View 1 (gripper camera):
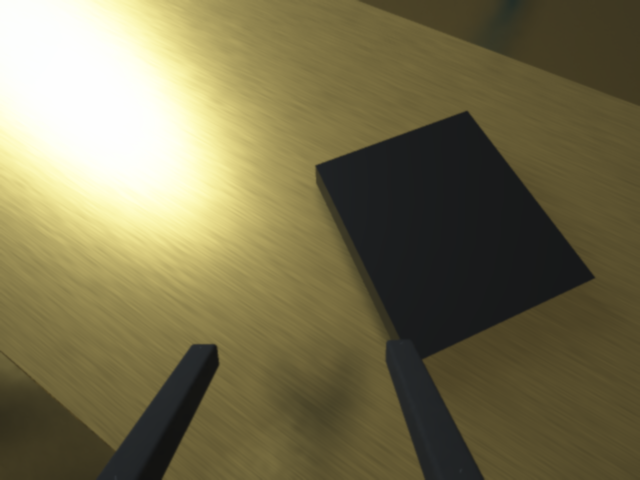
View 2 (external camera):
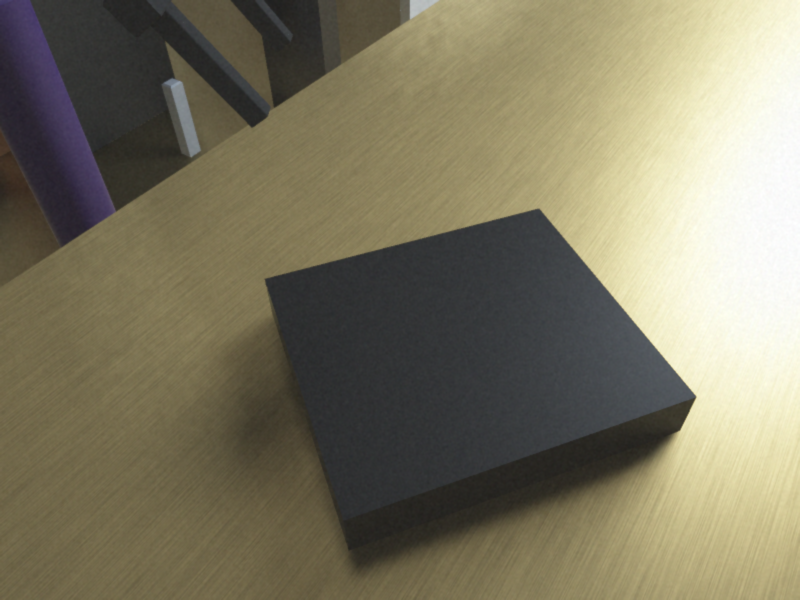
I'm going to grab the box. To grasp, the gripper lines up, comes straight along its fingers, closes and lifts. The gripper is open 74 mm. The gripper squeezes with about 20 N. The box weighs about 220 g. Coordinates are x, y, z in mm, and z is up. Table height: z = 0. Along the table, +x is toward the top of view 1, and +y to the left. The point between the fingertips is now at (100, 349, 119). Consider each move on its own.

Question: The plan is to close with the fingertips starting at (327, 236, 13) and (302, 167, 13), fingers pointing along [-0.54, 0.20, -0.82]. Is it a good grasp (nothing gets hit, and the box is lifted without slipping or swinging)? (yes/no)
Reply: no

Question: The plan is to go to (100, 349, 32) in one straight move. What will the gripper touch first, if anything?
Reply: Nothing

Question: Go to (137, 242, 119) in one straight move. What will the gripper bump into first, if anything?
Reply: Nothing
